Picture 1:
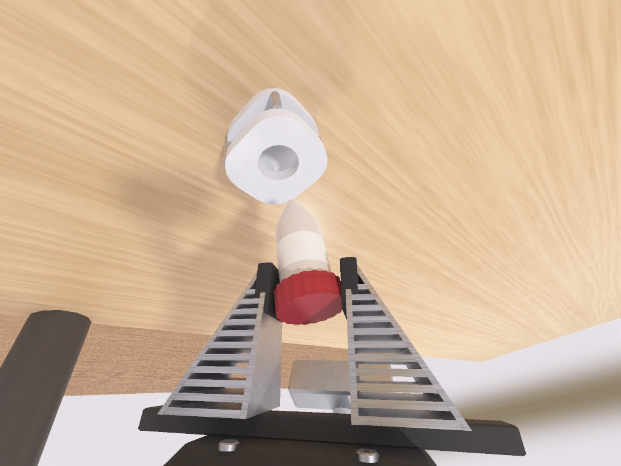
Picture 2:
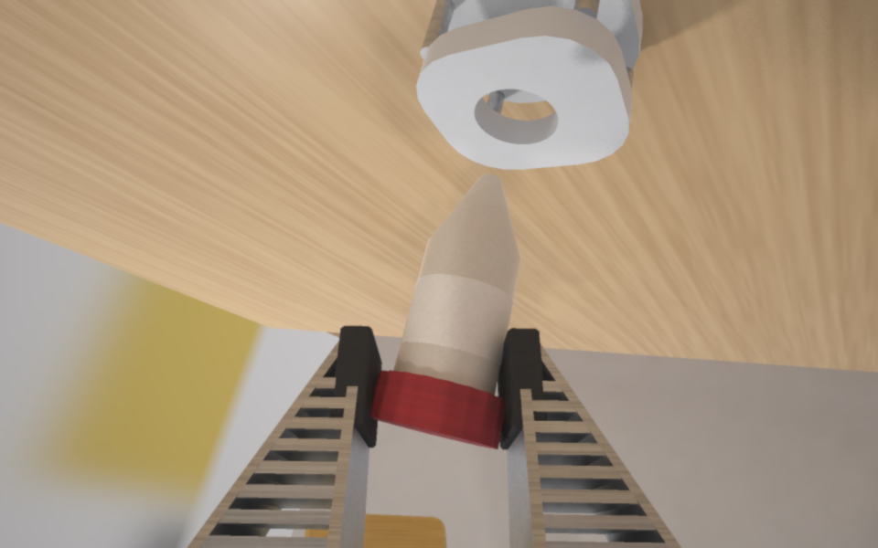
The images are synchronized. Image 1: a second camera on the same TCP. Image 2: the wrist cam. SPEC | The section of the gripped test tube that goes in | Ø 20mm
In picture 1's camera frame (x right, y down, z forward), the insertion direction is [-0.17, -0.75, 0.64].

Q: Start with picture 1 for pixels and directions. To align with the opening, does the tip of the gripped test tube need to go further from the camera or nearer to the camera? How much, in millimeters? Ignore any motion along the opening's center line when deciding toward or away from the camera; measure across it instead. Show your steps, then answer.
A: Picture 1: tip at [292, 203], opening at [278, 163]
Picture 2: tip at [490, 180], opening at [515, 118]
Let g be the gap along the axis, d the offset away from picture 1's camera, and s the offset to the right in picture 1
s ≈ 3.5 mm
In picture 1 it looks 19.0 mm out along the axis: 0.56 g + 0.83 d - 0.02 s = 19.0
In picture 2 it looks 13.8 mm out along the axis: 0.79 g - 0.6 d - 0.09 s = 13.8
Solving: g = 23.4 mm, d = 7.2 mm
Answer: 7.2 mm nearer
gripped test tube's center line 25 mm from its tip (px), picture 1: [299, 243]
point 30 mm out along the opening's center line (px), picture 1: [284, 202]
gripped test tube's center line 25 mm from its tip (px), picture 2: [466, 284]
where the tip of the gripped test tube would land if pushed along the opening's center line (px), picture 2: [510, 96]
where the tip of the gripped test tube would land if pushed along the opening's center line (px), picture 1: [287, 174]
